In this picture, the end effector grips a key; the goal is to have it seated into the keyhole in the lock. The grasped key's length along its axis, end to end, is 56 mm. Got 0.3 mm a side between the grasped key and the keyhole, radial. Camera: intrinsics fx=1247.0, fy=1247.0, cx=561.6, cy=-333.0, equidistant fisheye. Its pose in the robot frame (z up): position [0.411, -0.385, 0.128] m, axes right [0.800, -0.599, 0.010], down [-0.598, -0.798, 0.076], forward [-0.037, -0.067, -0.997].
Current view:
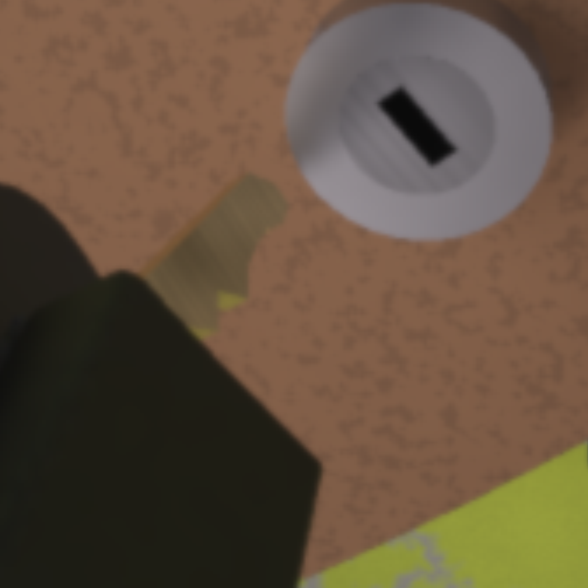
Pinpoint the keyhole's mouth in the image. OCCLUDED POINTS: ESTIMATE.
(417, 126)
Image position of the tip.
(272, 199)
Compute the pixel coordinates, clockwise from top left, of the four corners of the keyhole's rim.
(375, 102), (402, 84), (458, 150), (431, 167)
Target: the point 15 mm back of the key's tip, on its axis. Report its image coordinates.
(211, 269)
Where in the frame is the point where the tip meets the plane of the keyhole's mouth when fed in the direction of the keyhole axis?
(278, 184)
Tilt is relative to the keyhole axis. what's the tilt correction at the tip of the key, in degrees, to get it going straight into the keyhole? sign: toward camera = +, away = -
+7°
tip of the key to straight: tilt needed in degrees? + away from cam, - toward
-7°
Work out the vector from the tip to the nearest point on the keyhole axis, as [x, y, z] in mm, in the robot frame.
[12.6, -2.3, 0.0]
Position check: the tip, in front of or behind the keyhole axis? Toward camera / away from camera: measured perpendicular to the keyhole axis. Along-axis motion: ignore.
Behind
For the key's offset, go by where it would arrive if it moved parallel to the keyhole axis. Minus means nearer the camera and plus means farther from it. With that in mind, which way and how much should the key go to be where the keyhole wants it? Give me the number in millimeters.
-9.2 mm
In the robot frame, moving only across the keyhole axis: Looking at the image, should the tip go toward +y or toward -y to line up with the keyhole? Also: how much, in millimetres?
-y, 2.3 mm
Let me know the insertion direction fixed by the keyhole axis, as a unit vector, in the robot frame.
[0.00, 0.00, -1.00]
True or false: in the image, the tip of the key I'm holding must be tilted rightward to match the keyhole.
False
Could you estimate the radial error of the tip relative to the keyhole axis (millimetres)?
12.8 mm
